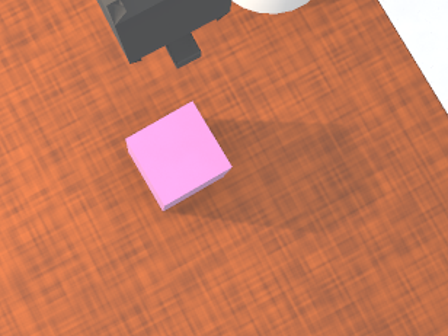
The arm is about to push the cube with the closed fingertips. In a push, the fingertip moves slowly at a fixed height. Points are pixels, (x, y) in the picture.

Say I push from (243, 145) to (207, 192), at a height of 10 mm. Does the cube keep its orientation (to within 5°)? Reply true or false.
false
